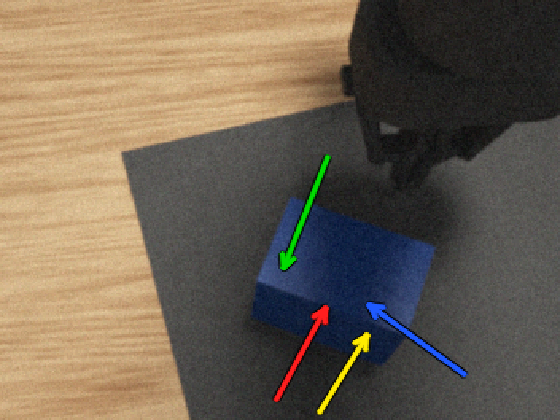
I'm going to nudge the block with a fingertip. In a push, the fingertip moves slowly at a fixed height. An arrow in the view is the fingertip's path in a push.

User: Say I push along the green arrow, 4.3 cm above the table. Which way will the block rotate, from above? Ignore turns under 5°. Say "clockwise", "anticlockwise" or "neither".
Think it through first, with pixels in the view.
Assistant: The push goes from [327, 157] to [283, 267].
In the view, it goes mostly down.
The center of mass is at [337, 284]. Projected to the push's height, it's at [344, 268].
The push's line passes left of the center of mass.
Pushing down, left of the center of mass, turns it counterclockwise.
Answer: anticlockwise
